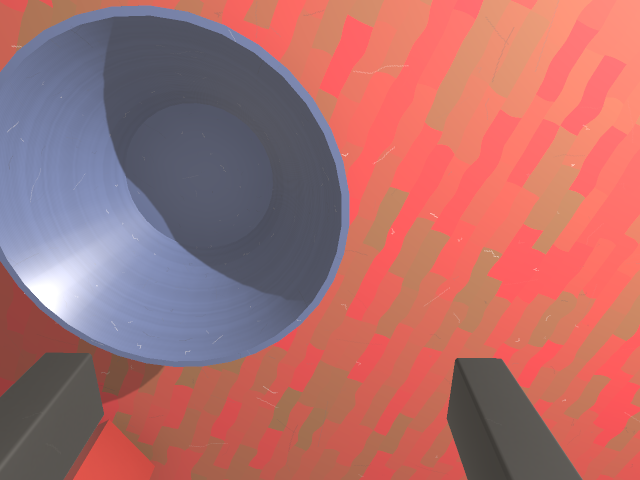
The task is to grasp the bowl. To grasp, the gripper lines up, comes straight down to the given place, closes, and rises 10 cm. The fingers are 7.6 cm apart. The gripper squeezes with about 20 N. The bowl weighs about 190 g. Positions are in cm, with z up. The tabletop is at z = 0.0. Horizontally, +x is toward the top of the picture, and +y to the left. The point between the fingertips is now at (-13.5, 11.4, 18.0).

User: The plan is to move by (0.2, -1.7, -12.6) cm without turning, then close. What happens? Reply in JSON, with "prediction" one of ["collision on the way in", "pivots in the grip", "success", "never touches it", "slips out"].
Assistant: {"prediction": "pivots in the grip"}
